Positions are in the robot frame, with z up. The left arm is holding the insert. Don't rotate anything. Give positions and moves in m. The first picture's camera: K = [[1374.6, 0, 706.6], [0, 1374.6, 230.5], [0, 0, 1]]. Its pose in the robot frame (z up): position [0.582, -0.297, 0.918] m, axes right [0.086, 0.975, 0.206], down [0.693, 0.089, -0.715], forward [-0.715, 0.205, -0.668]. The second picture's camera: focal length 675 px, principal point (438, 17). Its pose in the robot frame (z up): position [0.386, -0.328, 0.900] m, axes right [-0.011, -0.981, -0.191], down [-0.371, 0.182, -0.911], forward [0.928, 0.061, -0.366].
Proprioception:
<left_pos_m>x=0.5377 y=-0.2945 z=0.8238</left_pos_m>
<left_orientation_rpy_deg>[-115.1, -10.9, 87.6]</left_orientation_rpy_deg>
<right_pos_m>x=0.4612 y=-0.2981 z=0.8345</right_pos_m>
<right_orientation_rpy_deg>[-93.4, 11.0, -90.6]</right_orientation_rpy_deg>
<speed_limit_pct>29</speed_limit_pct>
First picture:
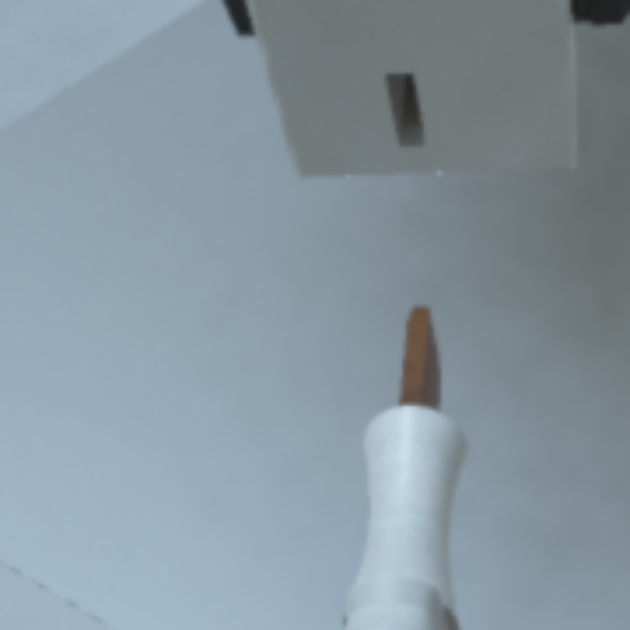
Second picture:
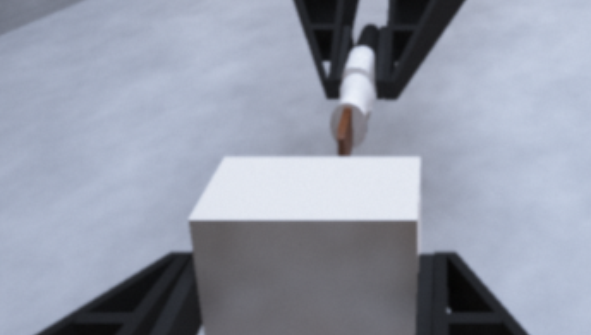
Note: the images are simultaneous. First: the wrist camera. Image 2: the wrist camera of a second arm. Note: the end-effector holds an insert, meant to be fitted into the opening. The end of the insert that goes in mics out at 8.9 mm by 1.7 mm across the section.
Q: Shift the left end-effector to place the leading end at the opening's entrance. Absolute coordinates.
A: x=0.5085 y=-0.2982 z=0.8238
